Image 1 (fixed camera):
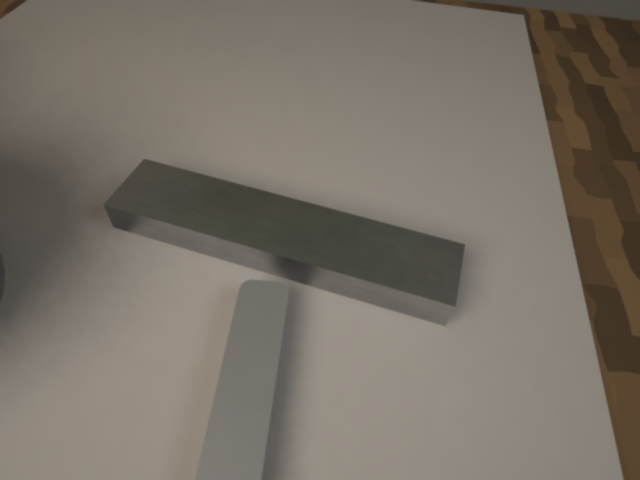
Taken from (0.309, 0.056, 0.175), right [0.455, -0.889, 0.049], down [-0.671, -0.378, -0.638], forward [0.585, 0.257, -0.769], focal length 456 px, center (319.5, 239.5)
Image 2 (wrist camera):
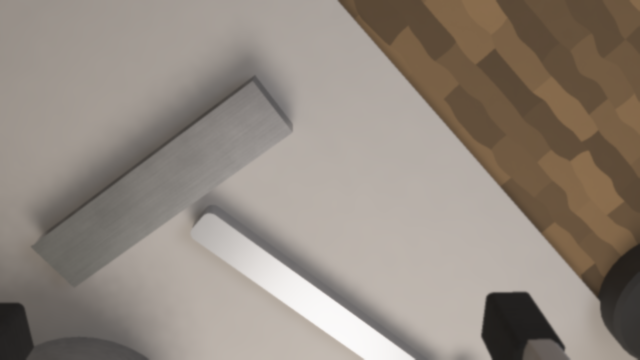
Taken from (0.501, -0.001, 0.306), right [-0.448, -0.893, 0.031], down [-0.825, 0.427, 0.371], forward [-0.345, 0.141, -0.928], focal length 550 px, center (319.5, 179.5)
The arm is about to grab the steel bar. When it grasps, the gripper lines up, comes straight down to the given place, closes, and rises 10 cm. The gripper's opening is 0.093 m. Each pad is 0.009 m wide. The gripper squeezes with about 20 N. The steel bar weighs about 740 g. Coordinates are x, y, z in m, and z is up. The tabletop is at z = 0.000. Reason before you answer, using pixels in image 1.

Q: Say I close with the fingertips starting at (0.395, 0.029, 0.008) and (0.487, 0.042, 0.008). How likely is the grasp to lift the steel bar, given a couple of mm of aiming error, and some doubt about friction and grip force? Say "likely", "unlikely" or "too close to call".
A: Open fingertips: (464, 394) and (489, 223)
Their height above the table: 0.008 m
Way in: clear.
Between the pads: nothing. They close 0.006 m to the side of it.
Answer: unlikely
